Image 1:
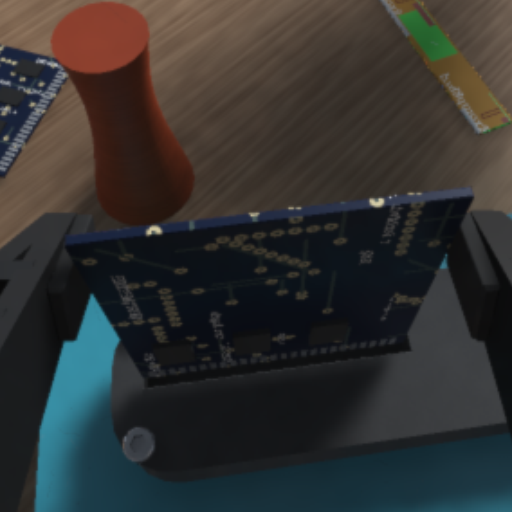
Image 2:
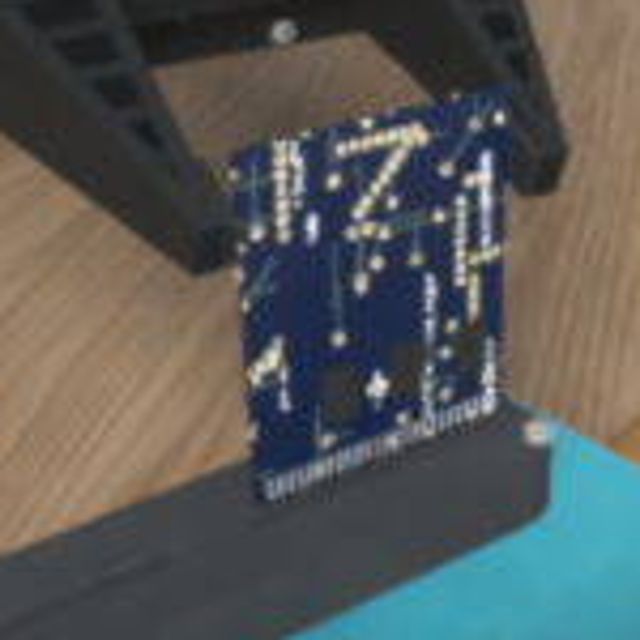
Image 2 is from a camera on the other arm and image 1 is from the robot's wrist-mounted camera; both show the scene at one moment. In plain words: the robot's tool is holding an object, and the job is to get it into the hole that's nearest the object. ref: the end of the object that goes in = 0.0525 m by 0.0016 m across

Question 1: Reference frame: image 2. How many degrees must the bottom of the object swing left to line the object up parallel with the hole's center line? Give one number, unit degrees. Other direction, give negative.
0

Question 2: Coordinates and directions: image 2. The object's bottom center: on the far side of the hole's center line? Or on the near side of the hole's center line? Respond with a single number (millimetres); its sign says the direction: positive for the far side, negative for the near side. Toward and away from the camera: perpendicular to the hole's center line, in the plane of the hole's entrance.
0.5

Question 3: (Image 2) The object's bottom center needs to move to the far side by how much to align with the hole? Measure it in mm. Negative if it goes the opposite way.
-0.5

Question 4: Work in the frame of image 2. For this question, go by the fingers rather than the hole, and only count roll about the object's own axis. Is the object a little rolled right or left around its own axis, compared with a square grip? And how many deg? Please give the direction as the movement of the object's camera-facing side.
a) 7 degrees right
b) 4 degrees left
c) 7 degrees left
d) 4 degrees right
a
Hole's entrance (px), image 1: (277, 359)
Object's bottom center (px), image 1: (274, 356)
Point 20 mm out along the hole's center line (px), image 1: (278, 326)
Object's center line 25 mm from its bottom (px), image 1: (274, 312)
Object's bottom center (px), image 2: (383, 452)
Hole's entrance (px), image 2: (380, 467)
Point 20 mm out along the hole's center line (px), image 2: (378, 364)
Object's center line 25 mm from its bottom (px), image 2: (380, 320)
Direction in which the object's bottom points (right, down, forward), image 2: [-0.02, 0.86, 0.52]
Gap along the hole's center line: 2.8 mm
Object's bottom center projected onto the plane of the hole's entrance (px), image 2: (383, 466)
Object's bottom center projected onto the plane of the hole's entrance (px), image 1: (274, 360)
